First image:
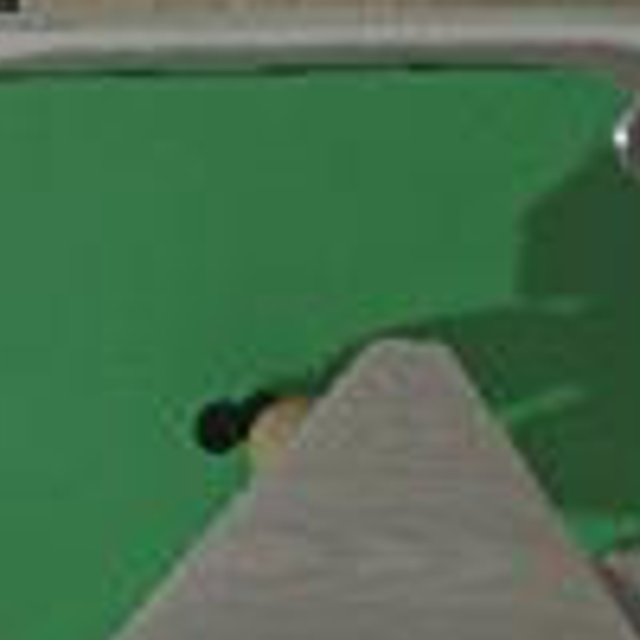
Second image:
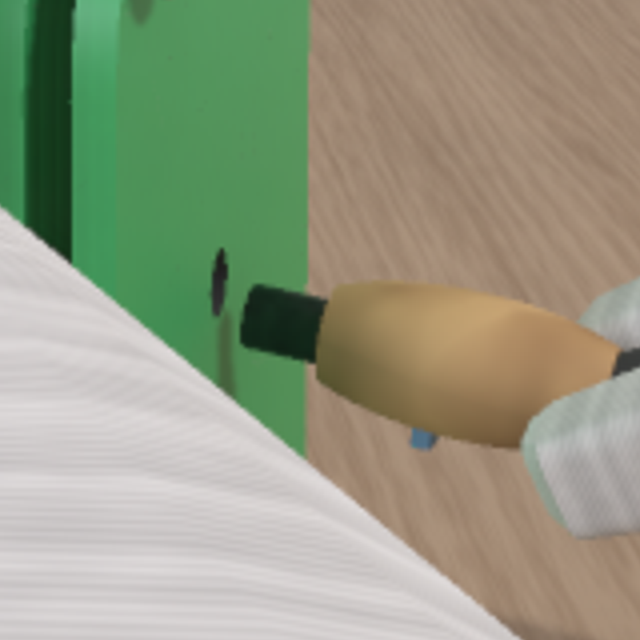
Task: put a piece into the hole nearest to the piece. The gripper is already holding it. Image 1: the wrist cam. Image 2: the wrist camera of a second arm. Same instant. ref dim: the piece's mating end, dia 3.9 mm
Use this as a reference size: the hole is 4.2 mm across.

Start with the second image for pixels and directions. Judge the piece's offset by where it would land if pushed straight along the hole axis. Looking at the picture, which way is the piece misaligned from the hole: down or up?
Down

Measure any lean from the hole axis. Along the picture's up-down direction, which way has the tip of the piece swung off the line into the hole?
Upward

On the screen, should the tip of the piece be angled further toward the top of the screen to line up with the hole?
No

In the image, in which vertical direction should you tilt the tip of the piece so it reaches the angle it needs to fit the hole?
Down

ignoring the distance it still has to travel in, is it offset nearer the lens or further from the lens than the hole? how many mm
further from the lens, 1.9 mm

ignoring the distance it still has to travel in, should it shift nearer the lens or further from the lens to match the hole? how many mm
nearer the lens, 1.9 mm

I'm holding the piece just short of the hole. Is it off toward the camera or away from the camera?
It's off away from the camera.
